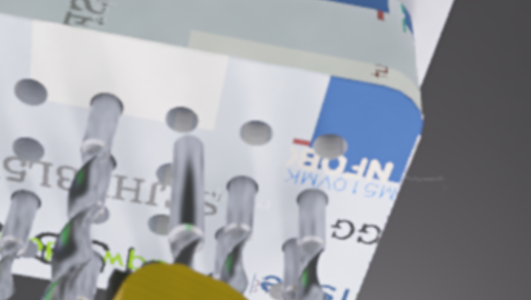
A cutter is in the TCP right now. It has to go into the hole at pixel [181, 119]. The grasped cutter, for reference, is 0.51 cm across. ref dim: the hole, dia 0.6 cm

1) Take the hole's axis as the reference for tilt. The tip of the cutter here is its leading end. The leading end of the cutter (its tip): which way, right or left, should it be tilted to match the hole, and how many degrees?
Right, 3°
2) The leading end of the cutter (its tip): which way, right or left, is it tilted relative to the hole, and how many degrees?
Left, 3°
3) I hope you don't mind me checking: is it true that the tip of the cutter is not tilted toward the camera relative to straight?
Yes
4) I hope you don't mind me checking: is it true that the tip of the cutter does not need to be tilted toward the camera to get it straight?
No
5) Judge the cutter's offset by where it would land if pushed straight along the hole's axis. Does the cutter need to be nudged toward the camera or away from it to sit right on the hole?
Away from it
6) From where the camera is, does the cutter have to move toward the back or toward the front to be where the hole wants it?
back
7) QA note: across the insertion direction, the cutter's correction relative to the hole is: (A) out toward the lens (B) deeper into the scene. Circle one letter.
B
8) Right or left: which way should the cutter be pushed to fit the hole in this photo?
It should be pushed to the left.
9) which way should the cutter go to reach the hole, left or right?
left
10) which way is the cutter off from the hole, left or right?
right
